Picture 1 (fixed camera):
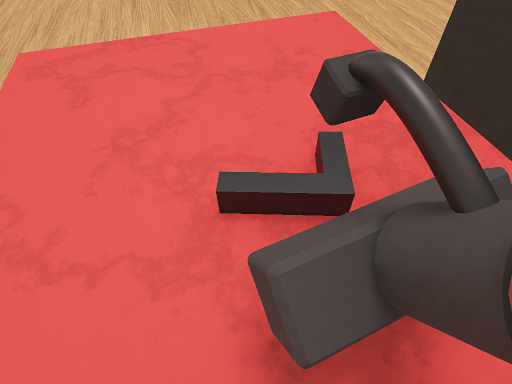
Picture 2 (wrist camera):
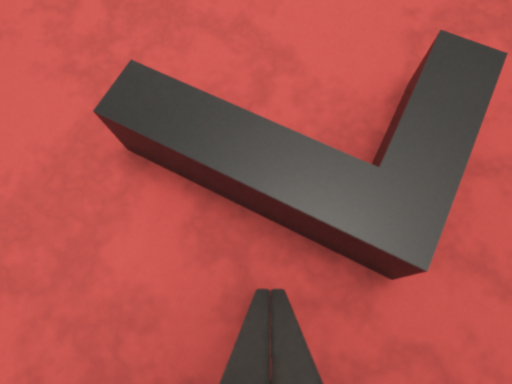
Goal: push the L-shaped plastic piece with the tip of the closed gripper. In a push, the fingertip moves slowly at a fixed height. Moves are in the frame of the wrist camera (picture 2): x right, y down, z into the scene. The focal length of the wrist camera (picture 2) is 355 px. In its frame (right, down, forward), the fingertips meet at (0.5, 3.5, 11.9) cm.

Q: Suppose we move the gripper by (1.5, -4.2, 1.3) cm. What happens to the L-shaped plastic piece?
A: It slides along with almost no turn.
